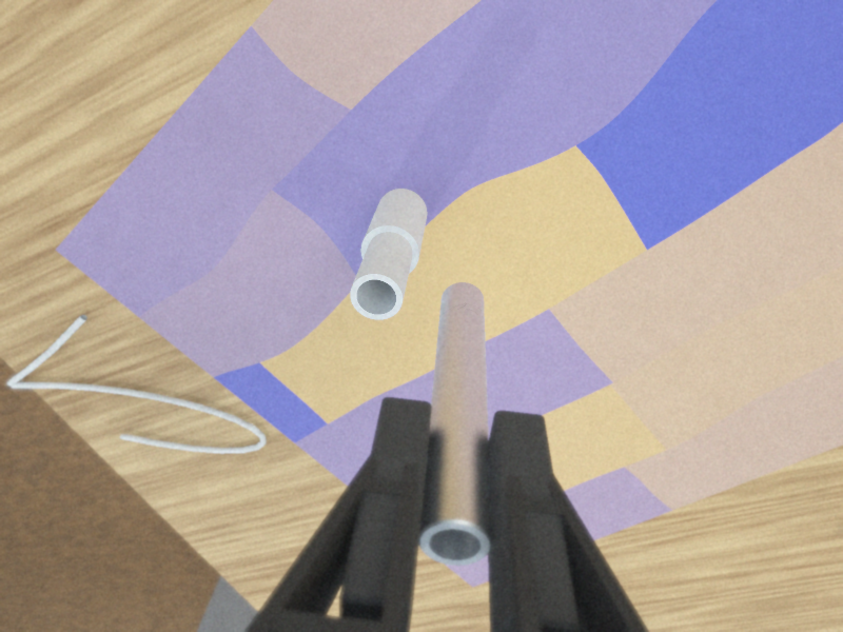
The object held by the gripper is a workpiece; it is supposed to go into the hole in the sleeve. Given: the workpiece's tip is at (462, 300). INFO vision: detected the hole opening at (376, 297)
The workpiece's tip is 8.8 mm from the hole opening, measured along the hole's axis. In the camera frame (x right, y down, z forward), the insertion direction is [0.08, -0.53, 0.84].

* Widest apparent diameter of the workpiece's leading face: 43 px
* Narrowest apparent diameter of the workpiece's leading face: 36 px
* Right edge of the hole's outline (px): (396, 300)
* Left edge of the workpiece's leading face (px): (441, 297)
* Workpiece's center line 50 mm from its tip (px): (457, 461)
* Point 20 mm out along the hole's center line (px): (363, 340)
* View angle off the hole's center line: 32°
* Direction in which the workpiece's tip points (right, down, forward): [0.08, -0.54, 0.84]
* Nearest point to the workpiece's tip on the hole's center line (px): (371, 315)
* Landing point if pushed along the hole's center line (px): (463, 283)
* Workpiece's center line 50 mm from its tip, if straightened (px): (457, 457)
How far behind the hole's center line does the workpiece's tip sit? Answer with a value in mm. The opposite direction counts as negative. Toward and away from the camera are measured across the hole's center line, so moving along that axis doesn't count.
-8.6
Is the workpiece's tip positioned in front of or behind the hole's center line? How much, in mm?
In front, 8.6 mm
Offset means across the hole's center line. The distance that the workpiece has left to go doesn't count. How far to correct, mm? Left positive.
21.5 mm
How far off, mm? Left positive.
-21.5 mm
